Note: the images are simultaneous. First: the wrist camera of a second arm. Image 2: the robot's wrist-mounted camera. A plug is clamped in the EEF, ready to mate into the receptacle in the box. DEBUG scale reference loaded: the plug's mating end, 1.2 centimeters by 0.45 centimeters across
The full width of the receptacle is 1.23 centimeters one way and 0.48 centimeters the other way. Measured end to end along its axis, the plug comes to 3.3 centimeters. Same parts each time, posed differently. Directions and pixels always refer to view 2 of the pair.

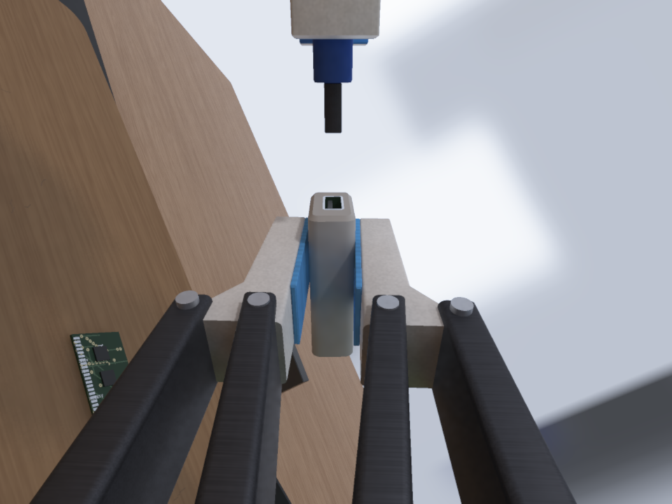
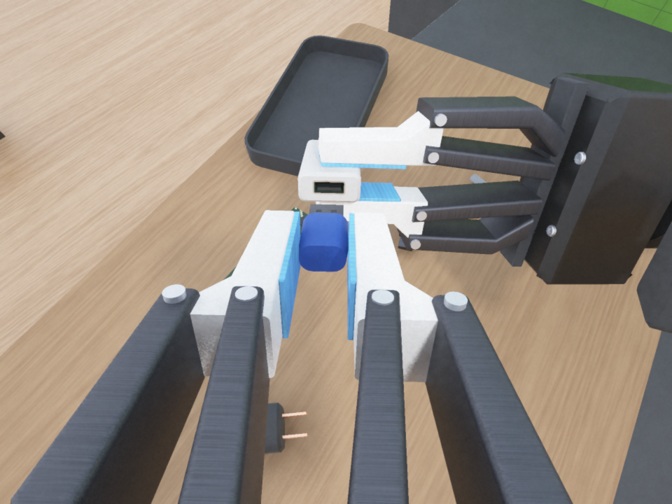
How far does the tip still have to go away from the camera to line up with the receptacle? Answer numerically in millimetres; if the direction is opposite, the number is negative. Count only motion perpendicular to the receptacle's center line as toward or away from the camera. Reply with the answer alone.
0.0

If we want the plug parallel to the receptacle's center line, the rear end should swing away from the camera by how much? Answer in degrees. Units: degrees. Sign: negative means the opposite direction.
0

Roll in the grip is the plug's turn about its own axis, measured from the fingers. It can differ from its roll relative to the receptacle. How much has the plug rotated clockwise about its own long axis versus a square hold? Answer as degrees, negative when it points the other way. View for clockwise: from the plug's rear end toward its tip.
0

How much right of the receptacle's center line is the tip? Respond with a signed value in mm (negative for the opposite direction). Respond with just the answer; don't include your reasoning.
0.0

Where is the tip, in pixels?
x=327, y=209

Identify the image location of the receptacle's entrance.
x=329, y=187

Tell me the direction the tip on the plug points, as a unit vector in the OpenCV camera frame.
[0.02, -0.53, 0.85]

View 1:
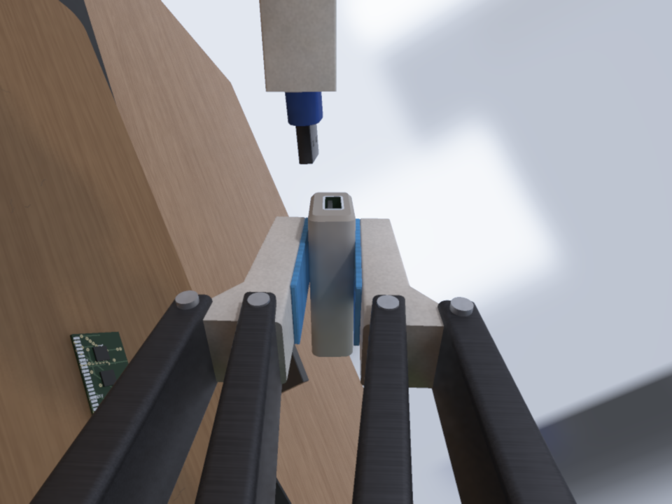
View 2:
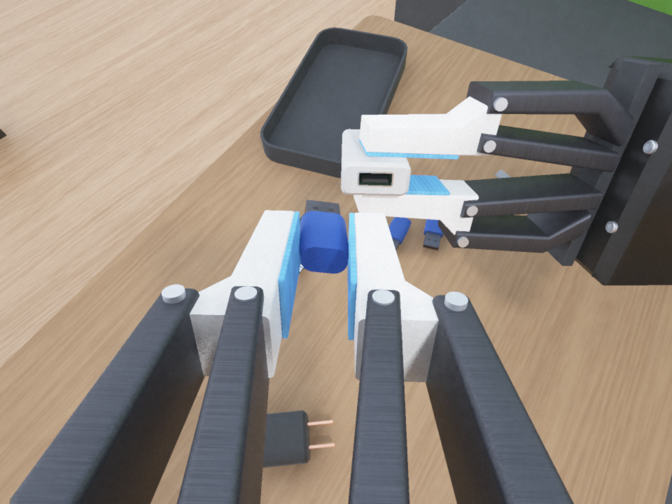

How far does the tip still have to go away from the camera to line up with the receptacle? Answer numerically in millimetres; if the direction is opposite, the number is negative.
-6.5

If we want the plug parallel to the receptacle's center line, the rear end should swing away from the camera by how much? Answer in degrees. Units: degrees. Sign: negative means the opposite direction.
-3

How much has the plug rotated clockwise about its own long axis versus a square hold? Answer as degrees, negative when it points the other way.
8

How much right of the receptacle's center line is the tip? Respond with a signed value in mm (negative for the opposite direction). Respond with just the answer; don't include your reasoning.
-19.7

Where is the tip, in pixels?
x=322, y=206

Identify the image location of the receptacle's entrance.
x=375, y=179

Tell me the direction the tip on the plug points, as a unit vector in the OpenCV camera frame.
[-0.05, -0.57, 0.82]

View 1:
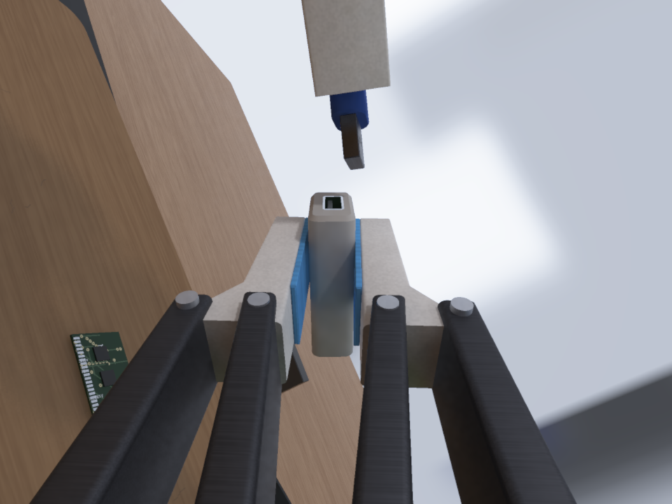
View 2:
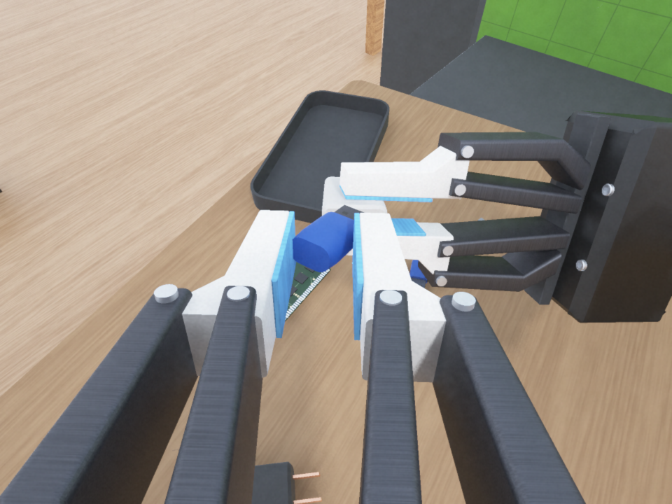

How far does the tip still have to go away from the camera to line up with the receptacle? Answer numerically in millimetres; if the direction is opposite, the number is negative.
5.9

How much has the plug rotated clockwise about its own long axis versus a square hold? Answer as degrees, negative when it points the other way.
9

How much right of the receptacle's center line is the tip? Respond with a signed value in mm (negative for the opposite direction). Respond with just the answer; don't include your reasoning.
1.6

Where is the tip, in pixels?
x=357, y=215

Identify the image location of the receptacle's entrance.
x=354, y=220

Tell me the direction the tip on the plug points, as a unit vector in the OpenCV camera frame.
[0.48, -0.42, 0.77]
